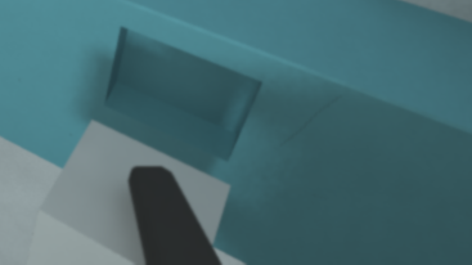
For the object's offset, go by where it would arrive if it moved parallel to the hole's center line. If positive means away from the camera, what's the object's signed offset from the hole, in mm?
+5 mm

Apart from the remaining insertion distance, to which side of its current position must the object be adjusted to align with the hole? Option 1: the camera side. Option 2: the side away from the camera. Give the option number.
1

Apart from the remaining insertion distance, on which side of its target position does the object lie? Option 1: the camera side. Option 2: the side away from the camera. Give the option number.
2

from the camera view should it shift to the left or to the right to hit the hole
to the left

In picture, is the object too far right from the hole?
Yes

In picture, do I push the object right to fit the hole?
No

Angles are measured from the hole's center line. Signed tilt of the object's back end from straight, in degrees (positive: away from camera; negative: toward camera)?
-11°

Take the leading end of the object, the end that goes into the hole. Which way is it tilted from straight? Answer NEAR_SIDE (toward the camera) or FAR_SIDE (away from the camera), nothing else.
FAR_SIDE
